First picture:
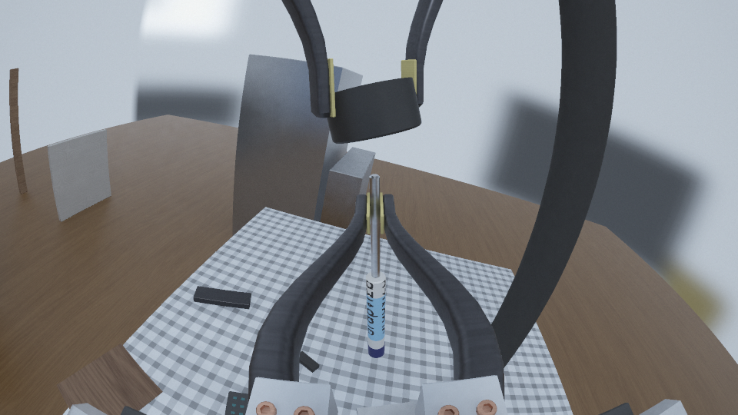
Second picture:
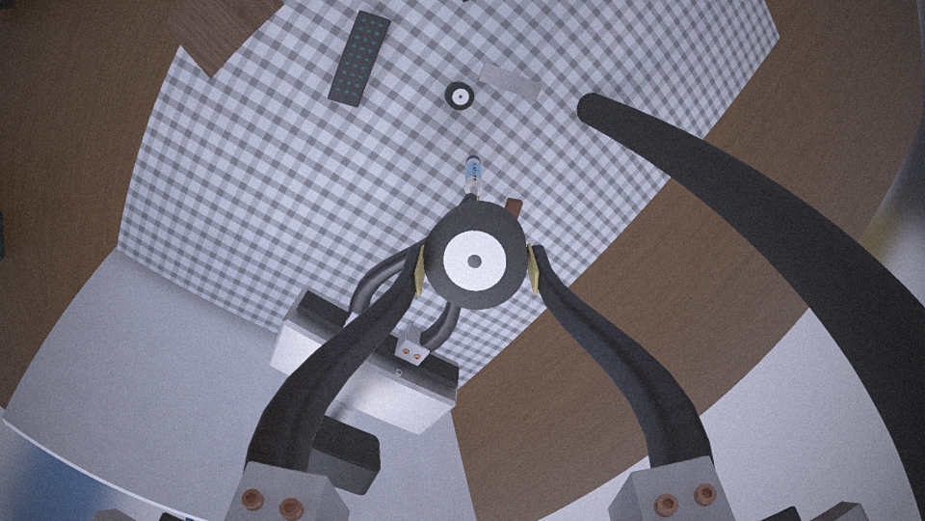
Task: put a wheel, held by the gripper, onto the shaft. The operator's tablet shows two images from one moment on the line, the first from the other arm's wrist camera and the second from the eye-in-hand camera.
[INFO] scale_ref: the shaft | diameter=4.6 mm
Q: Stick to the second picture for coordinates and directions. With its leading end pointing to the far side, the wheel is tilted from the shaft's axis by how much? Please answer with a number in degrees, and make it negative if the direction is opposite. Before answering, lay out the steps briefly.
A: Leading end at [479, 246]
10 mm back along its center line: [477, 253]
If it were straight, that would be at [480, 258]
The difference has a component of 4.6 px to the near side
At about 2.3 px/mm, that's 4.6 / 2.3 = 2.0 mm
Its back end leans asin(2.0 / 10) = 12° that way, so its leading end points to the far side
=> 12

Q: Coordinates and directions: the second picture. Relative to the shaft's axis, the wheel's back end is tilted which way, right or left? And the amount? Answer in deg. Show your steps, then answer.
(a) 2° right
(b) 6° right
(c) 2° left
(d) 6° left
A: Leading end at [479, 246]
10 mm back along its center line: [477, 253]
If it were straight, that would be at [480, 258]
The difference has a component of 2.7 px left
At about 2.62 px/mm, that's 2.7 / 2.62 = 1.0 mm
Its back end leans asin(1.0 / 10) = 6° that way, so its leading end points right
=> d
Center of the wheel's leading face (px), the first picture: [377, 132]
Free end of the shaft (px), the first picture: [374, 175]
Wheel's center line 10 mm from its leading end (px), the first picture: [372, 109]
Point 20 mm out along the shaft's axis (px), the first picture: [373, 129]
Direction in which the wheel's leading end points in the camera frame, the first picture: [0.22, 0.92, 0.31]
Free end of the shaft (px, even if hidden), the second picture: [474, 228]
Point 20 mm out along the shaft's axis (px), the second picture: [474, 248]
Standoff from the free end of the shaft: 18.5 mm
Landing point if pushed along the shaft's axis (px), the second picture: [478, 227]
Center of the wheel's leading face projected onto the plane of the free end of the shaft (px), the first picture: [377, 174]
